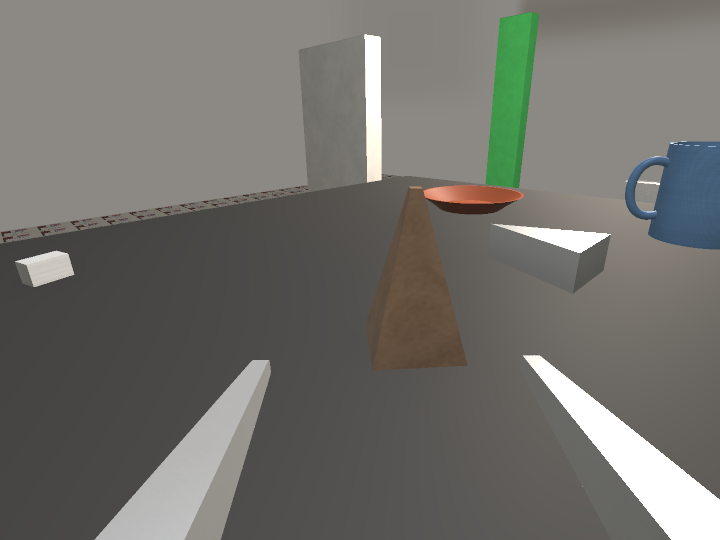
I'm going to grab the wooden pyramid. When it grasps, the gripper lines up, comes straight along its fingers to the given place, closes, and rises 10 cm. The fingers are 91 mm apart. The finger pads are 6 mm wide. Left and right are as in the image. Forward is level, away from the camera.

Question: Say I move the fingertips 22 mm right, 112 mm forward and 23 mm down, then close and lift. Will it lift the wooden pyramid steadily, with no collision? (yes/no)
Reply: yes
